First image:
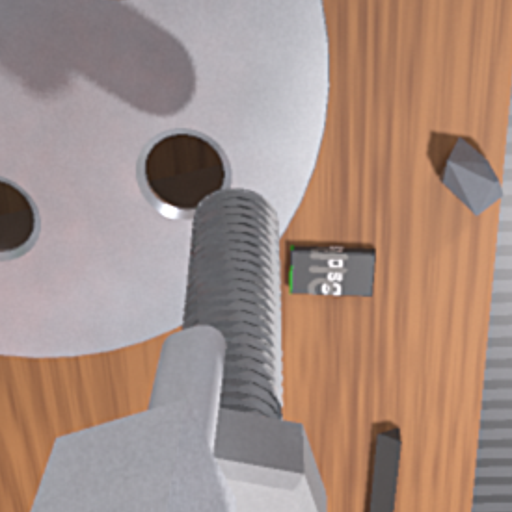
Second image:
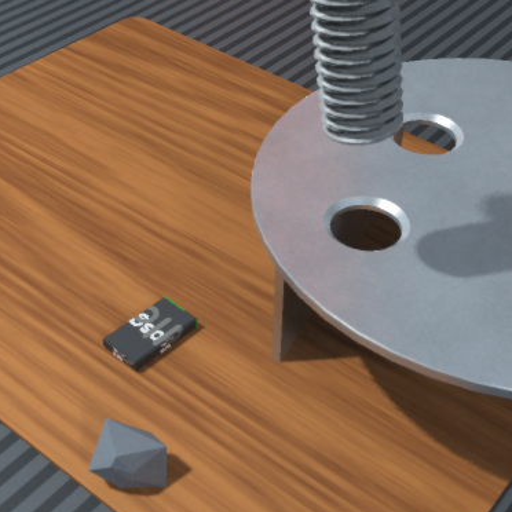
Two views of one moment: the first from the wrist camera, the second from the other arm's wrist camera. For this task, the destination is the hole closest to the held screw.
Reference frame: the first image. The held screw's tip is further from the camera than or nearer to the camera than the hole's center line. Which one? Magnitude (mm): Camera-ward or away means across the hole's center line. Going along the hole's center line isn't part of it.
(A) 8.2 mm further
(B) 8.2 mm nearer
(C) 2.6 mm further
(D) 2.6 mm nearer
B
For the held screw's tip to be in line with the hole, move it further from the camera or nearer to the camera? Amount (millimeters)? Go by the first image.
Further, 8.2 mm
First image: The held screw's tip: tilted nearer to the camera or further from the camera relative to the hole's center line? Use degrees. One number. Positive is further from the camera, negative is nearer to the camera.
-10.1
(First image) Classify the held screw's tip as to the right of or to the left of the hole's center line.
Right
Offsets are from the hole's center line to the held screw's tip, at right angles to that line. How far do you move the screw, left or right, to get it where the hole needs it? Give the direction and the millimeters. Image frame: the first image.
14.6 mm left
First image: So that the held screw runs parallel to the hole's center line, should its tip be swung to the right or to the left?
Right
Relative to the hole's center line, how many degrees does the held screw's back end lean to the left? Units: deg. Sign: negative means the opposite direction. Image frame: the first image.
-3.8
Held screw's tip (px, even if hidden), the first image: (236, 223)
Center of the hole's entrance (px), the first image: (183, 175)
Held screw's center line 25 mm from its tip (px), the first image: (233, 291)
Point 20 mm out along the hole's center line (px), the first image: (176, 204)
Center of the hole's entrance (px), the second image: (366, 222)
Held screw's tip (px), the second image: (362, 126)
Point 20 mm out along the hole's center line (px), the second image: (374, 165)
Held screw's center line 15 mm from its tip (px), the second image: (358, 67)
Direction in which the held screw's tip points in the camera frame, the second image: [0.12, 0.75, 0.65]
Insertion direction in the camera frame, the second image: [-0.04, 0.69, 0.72]
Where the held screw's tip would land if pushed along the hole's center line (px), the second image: (347, 256)
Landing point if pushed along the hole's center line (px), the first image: (244, 158)
